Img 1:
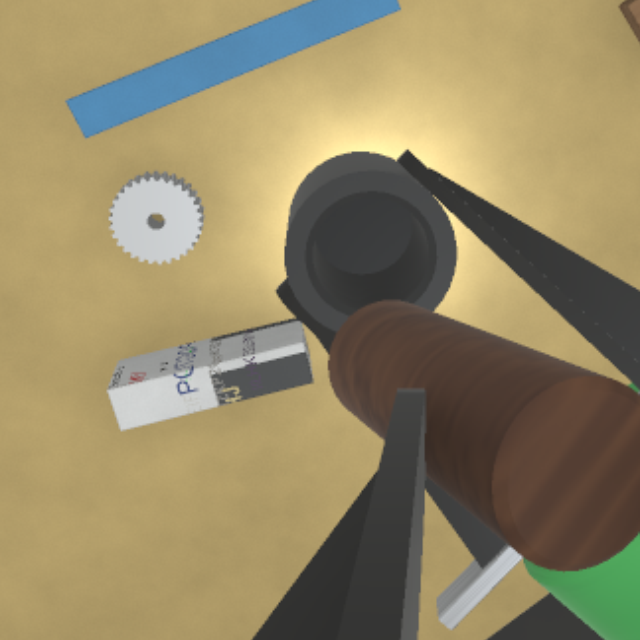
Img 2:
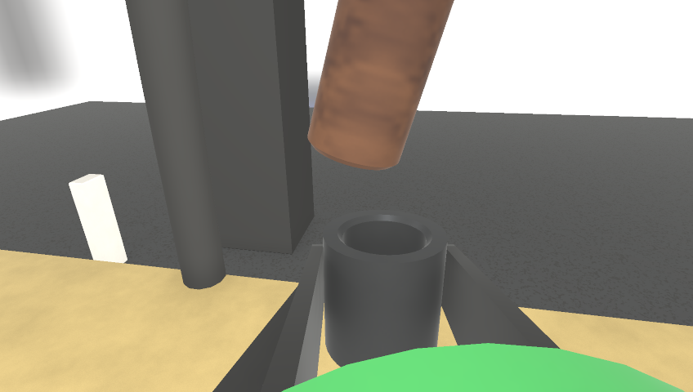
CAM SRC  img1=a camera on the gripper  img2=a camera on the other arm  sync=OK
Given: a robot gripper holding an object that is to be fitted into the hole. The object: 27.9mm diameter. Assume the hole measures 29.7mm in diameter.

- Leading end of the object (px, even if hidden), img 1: (386, 360)
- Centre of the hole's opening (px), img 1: (371, 256)
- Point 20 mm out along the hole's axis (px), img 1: (377, 274)
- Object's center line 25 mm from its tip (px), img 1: (426, 383)
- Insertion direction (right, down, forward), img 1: [-0.16, -0.23, 0.96]
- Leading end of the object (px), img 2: (352, 152)
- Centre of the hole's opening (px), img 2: (384, 232)
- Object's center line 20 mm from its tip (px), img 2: (371, 85)
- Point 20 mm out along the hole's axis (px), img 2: (386, 178)
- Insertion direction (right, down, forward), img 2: [0.00, 0.94, 0.33]
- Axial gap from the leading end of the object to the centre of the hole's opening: 32.0 mm
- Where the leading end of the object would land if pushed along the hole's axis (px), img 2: (351, 248)
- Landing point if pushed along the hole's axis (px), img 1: (376, 320)
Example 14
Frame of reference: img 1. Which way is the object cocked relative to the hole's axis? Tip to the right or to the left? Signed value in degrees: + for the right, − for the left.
-14.1
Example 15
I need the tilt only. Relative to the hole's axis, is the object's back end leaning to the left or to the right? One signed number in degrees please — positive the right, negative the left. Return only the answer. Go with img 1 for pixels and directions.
+14.1
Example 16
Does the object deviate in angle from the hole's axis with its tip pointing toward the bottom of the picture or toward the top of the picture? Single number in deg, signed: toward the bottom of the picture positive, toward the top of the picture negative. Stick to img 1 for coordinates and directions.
+6.8
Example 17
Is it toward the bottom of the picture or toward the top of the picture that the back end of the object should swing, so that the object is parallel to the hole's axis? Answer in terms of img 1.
Down
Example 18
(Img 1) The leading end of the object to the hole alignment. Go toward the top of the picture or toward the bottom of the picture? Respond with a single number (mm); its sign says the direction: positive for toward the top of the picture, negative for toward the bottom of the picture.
+17.1
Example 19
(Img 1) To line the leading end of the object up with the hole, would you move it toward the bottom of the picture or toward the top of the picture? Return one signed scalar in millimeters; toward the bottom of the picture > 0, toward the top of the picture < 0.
-17.1
